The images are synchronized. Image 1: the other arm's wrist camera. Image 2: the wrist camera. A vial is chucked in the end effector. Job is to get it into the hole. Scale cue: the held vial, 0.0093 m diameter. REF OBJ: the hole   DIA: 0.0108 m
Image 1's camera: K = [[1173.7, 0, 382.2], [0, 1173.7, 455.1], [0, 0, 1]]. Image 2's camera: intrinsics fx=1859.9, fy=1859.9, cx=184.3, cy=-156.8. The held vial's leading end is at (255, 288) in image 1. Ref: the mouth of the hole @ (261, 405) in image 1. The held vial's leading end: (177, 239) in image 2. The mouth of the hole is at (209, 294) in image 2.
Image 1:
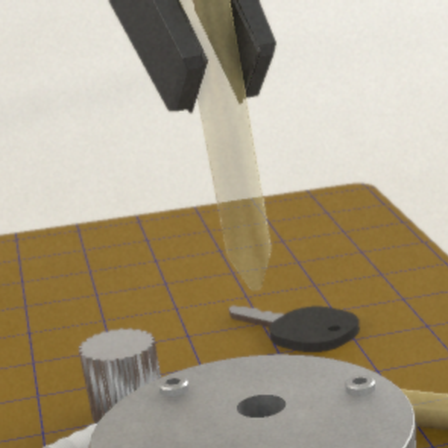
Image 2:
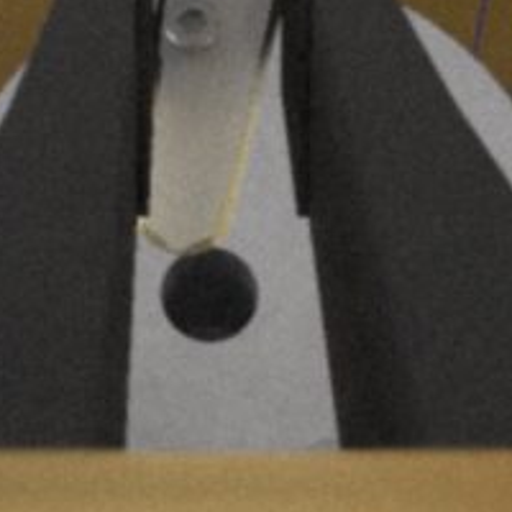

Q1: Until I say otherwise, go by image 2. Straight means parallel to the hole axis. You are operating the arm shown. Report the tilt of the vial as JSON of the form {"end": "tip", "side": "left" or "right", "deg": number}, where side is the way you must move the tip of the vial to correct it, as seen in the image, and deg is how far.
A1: {"end": "tip", "side": "right", "deg": 4}
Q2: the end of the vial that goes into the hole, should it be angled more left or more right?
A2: right
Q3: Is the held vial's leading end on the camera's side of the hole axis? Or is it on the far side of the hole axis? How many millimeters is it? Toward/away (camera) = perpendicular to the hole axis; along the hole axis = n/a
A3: camera's side, 3 mm
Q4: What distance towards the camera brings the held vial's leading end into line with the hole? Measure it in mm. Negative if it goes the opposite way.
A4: -3
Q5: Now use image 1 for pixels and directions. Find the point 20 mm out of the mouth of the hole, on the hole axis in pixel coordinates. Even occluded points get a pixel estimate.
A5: (251, 321)
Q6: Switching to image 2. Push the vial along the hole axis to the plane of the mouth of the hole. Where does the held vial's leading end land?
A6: (178, 324)
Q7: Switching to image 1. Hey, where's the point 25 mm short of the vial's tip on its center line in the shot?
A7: (235, 174)
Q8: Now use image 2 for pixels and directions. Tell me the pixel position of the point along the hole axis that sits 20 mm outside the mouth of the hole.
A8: (211, 227)
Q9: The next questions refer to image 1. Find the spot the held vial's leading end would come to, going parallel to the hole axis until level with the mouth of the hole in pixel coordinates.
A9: (268, 395)
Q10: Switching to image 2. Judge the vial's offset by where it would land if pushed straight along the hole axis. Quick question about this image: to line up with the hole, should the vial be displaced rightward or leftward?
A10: It should be displaced rightward.
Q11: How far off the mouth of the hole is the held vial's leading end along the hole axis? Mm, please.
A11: 26 mm
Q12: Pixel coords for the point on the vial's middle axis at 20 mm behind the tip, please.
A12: (192, 156)
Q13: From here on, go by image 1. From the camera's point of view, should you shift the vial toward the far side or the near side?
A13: The near side
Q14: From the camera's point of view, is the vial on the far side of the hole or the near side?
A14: The far side
